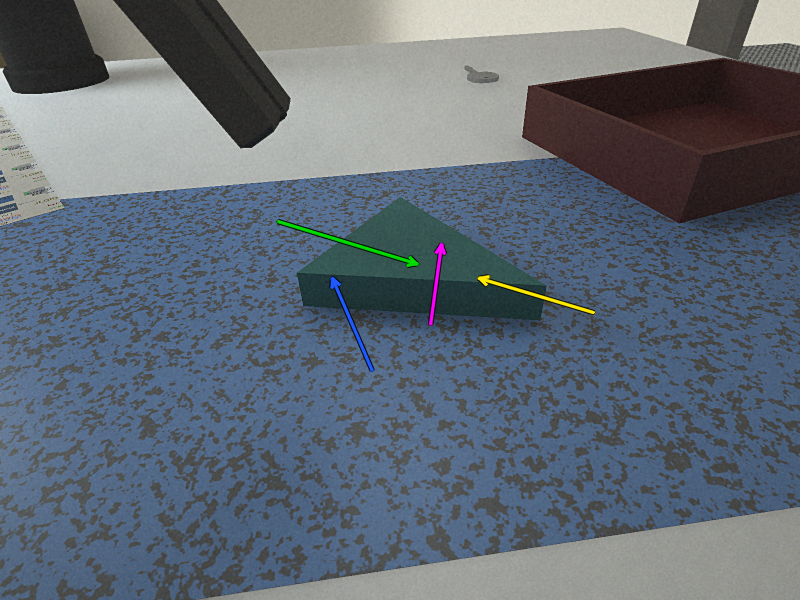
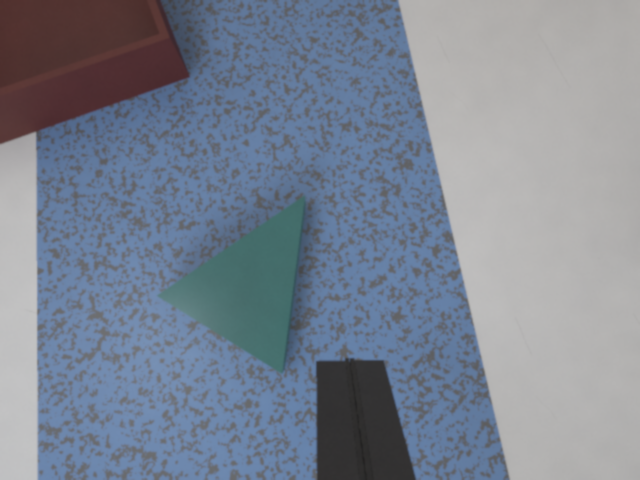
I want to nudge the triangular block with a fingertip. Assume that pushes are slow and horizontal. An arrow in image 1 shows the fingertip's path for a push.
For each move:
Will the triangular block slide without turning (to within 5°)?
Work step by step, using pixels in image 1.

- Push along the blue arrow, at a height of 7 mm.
Center of mass: [411, 262]
Path: [371, 369] to [332, 278]
Looking along the push, its line passes 31 mm left of the center of mass.
Pushing on the left turns it clockwise.
Answer: No.
